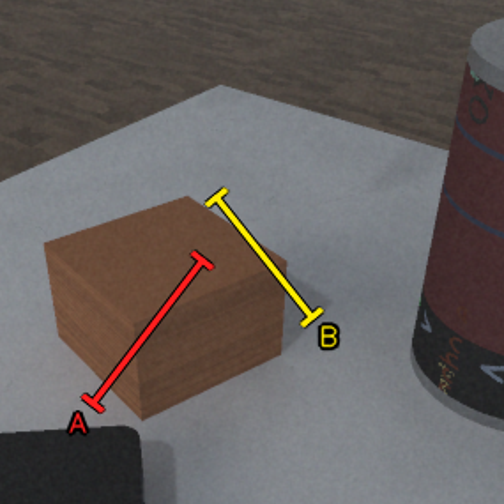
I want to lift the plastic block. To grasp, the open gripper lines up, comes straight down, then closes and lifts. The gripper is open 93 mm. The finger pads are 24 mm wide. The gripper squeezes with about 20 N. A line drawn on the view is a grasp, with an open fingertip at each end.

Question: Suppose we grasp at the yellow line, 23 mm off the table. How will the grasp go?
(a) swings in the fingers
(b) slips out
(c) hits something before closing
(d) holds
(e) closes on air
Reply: b
